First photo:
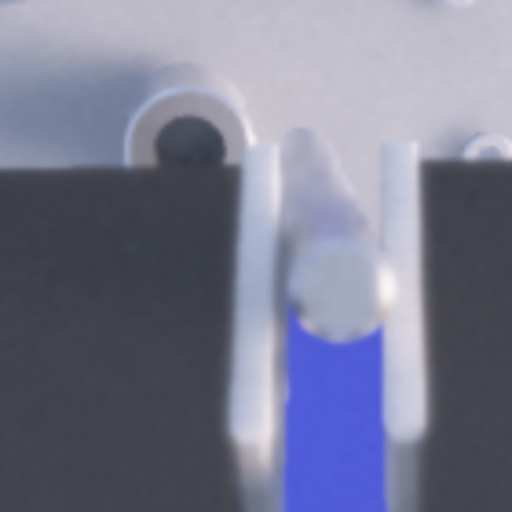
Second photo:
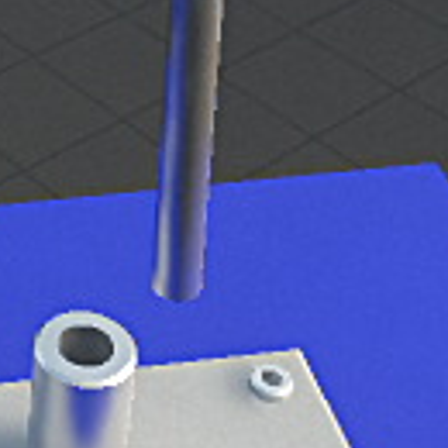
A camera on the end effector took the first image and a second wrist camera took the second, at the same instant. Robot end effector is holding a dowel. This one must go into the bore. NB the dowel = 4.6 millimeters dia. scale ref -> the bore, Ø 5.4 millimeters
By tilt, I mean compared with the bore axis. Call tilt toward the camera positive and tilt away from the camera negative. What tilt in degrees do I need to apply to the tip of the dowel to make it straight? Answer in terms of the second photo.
-3°
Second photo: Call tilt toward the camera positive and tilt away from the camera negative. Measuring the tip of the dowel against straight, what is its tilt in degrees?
+3°
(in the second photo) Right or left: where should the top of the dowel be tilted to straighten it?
right
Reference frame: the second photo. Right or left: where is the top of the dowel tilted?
left
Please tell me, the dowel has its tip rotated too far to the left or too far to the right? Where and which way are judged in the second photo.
Too far to the right.
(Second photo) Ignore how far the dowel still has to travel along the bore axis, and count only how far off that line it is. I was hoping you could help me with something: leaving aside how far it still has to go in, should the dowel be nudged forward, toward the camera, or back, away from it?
forward
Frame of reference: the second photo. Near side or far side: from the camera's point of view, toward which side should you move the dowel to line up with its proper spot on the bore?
Near side
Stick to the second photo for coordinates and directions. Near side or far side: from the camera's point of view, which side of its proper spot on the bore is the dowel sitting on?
Far side
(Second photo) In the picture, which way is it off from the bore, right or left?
right
